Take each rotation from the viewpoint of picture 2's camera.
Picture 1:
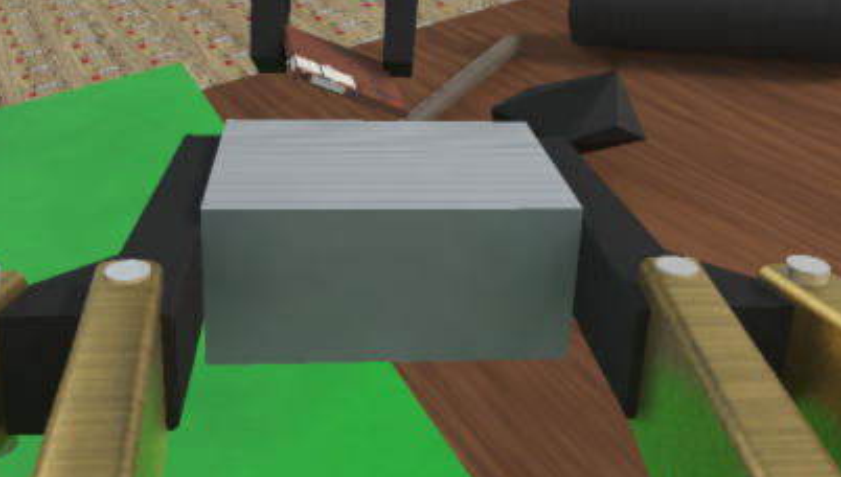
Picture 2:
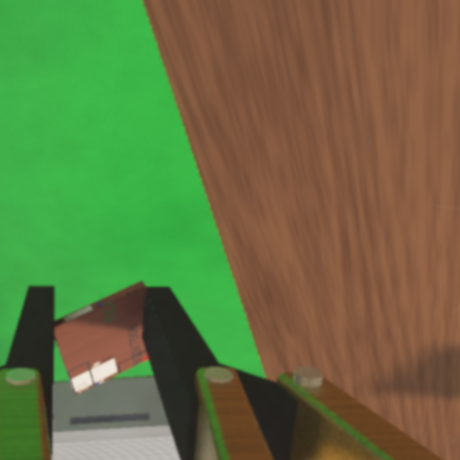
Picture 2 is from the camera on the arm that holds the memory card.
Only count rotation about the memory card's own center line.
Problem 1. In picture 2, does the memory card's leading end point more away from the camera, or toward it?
Away
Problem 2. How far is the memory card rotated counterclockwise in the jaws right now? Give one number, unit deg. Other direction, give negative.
+23
